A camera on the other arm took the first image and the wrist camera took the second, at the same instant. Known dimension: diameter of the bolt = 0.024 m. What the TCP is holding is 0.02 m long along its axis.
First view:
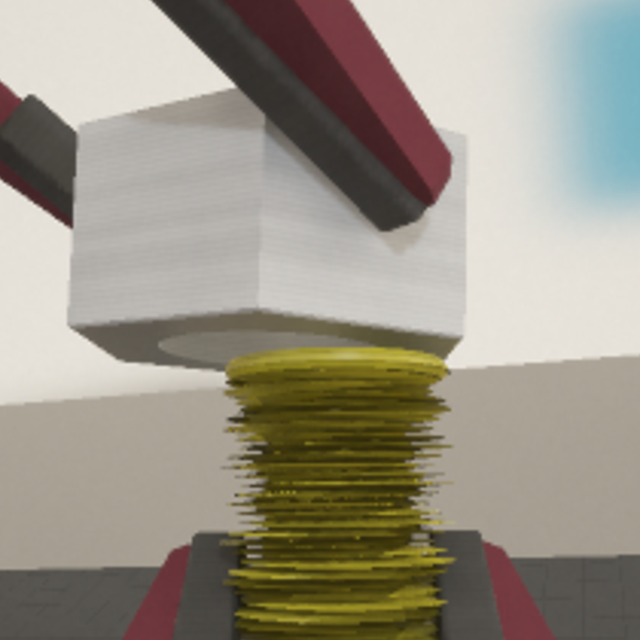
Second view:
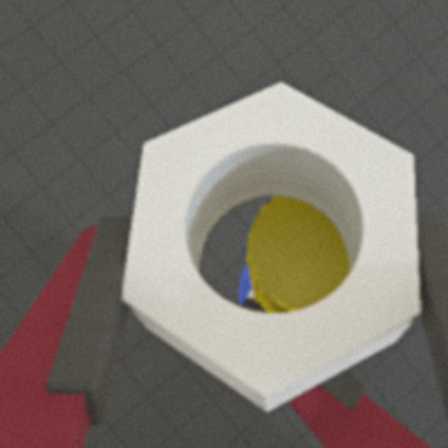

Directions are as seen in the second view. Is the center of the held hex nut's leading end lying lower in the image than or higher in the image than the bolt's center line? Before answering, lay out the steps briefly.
Leading end at [274, 265], bolt at [316, 245]
Gap along the axis ≈ 1.8 mm
Pushed straight on, it lands at [274, 267]
Its miss has a component of 21.5 px toward the bottom of the picture
Scale that way ≈ 5.94 px/mm
Offset = 21.5 / 5.94 = 3.6 mm
So: Lower

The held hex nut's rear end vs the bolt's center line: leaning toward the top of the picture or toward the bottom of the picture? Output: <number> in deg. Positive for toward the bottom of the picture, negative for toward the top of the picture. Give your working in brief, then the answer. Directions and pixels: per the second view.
Leading end at [274, 265]
20 mm back along its center line: [274, 224]
If it were straight, that would be at [272, 229]
The difference has a component of 4.8 px toward the top of the picture
At about 7.09 px/mm, that's 4.8 / 7.09 = 0.7 mm
Its rear end leans asin(0.7 / 20) = 2° that way, so its leading end points toward the bottom of the picture
So: -2

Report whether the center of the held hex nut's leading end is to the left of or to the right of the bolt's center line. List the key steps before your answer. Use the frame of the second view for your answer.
Leading end at [274, 265], bolt at [316, 245]
Gap along the axis ≈ 1.8 mm
Pushed straight on, it lands at [274, 267]
Its miss has a component of 42.0 px left
Scale that way ≈ 6.05 px/mm
Offset = 42.0 / 6.05 = 6.9 mm
So: Left
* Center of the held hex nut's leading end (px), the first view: [272, 351]
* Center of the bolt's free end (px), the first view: [336, 362]
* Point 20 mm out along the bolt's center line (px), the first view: [334, 176]
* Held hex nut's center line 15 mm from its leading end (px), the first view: [277, 216]
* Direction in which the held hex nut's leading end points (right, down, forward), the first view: [-0.03, 0.99, -0.11]
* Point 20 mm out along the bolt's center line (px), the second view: [322, 207]
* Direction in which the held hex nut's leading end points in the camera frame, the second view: [0.01, 0.44, 0.90]
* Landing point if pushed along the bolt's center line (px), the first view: [272, 368]
